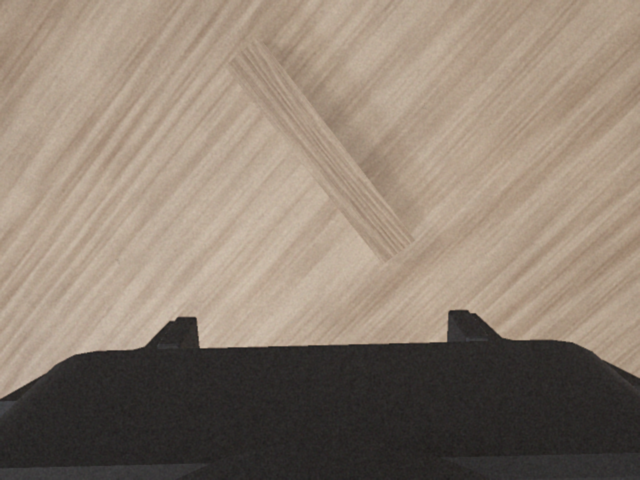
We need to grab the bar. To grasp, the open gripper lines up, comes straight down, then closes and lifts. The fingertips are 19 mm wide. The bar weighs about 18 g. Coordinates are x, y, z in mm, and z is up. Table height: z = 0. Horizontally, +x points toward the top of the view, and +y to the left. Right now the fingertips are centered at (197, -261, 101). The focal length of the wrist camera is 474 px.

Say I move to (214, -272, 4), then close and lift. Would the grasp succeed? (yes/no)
yes
